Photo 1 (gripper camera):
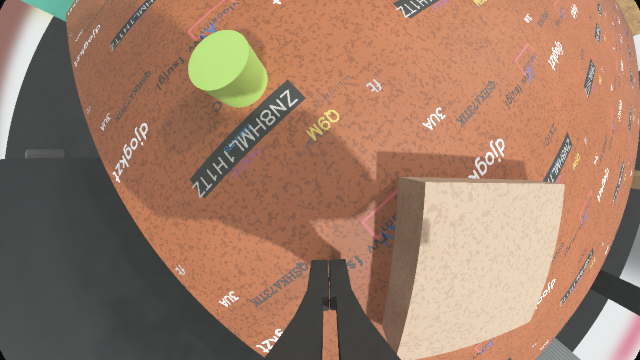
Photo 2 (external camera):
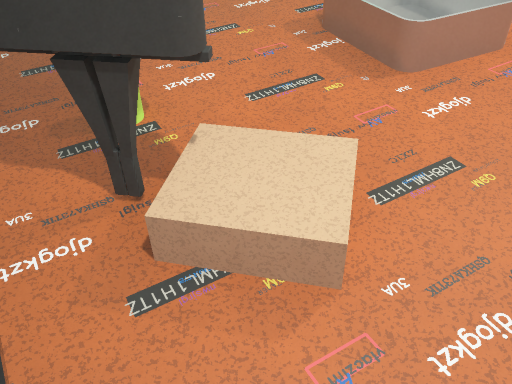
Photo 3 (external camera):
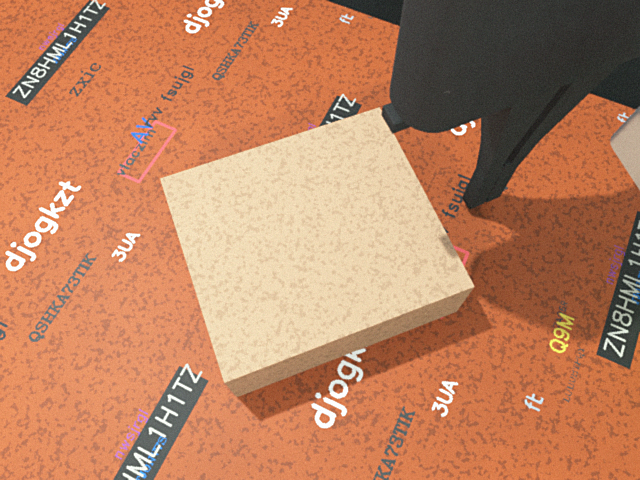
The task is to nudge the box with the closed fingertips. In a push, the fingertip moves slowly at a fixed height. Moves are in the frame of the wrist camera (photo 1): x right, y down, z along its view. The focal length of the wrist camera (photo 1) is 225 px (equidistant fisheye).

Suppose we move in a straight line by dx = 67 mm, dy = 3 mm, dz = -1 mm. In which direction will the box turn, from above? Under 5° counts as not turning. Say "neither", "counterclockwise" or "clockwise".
neither
